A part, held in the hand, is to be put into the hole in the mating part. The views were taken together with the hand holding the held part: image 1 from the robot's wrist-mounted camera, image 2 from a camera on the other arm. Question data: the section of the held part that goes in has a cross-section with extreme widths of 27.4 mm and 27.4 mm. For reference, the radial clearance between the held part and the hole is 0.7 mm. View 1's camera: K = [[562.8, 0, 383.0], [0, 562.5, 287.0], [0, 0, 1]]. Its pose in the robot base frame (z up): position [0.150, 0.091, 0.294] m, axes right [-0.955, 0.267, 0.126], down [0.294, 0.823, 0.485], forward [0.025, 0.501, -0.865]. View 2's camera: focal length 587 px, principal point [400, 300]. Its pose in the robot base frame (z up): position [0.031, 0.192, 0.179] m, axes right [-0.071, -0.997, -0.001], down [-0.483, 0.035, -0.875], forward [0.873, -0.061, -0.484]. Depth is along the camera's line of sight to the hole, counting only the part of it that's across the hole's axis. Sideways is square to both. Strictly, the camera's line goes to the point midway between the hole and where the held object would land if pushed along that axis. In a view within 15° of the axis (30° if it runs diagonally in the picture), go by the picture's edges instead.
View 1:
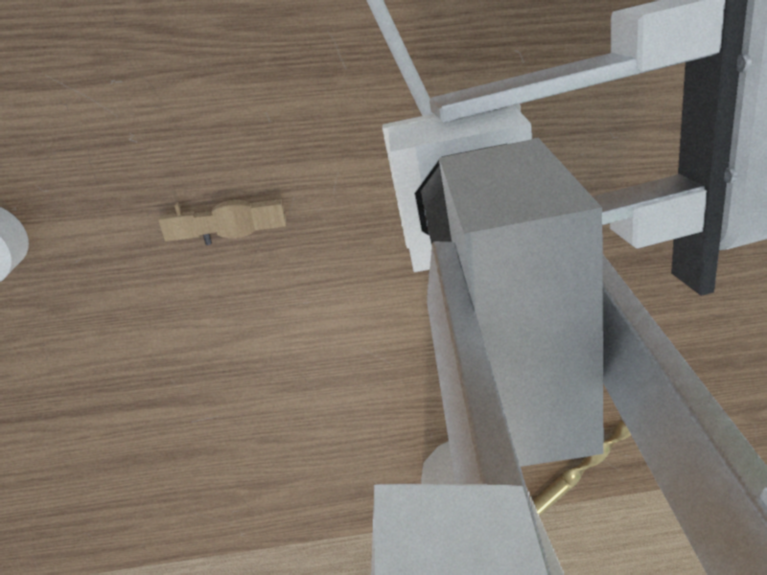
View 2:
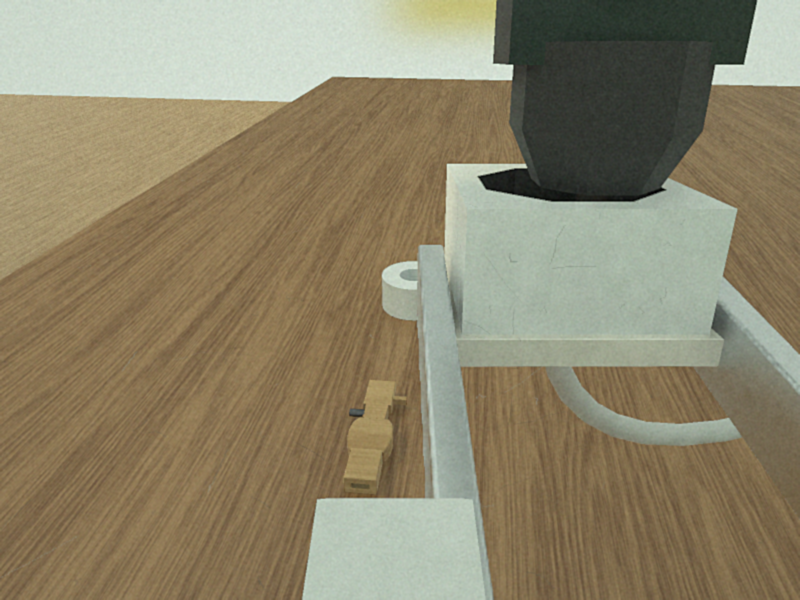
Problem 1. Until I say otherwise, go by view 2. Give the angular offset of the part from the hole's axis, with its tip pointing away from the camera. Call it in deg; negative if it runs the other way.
0
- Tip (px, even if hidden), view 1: [470, 188]
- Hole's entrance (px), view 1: [468, 202]
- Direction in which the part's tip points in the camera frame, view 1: [-0.02, -0.51, 0.86]
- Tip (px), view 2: [593, 182]
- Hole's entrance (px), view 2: [566, 182]
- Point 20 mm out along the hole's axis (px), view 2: [580, 53]
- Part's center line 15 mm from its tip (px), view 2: [605, 86]
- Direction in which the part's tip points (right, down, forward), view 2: [0.00, 0.92, 0.38]
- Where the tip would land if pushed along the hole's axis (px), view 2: [593, 184]
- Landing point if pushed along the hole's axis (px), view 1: [470, 188]
